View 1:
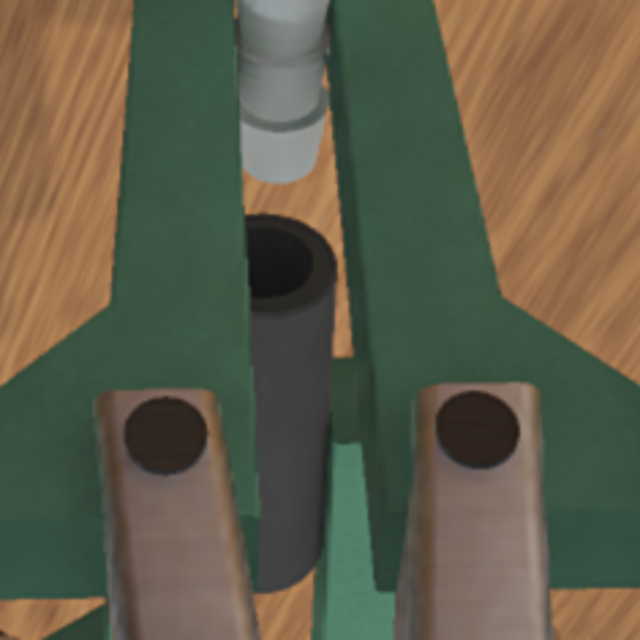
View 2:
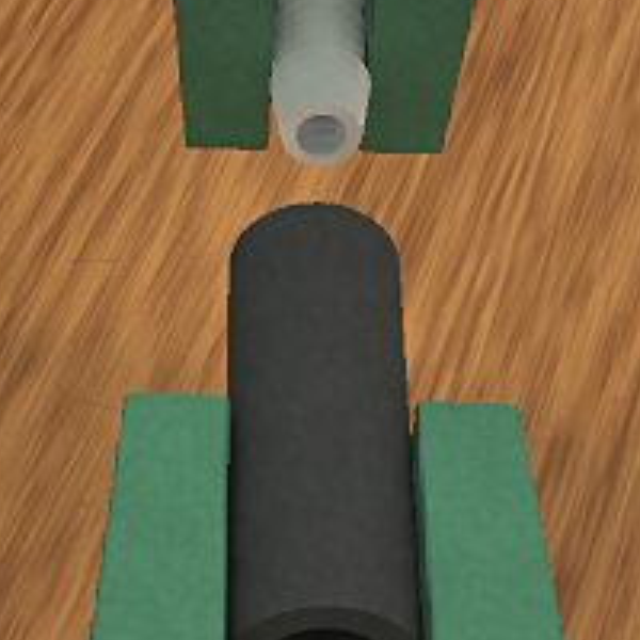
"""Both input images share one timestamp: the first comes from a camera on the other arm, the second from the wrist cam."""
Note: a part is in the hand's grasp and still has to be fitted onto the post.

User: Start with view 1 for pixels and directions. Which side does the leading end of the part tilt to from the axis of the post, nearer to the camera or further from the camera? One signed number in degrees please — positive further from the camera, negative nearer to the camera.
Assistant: 0

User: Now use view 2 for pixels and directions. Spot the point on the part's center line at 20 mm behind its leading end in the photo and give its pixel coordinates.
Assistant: x=319, y=487

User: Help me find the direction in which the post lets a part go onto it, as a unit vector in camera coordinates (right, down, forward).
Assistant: [0.00, -0.71, 0.70]

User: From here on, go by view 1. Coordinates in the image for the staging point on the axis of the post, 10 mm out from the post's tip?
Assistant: x=274, y=254

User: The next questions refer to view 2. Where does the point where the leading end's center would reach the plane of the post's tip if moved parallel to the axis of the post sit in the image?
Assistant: x=310, y=149

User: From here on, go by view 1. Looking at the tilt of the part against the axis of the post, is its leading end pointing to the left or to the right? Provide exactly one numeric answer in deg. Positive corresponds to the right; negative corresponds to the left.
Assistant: 0

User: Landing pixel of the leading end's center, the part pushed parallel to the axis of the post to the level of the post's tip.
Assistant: x=267, y=145

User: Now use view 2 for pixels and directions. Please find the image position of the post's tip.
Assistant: x=321, y=135

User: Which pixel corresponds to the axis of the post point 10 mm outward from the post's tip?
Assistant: x=324, y=230

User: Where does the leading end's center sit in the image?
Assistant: x=313, y=265

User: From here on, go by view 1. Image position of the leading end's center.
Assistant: x=264, y=261

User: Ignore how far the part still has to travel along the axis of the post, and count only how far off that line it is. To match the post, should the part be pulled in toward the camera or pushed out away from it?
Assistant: Pulled in

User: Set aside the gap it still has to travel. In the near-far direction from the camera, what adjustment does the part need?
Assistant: Move it nearer the camera.

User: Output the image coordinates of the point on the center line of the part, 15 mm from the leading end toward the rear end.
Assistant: x=261, y=392

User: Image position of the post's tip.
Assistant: x=277, y=156

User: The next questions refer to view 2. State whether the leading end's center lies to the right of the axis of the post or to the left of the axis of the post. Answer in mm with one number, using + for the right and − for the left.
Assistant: -0.8

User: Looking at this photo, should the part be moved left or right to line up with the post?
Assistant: It should be moved right.
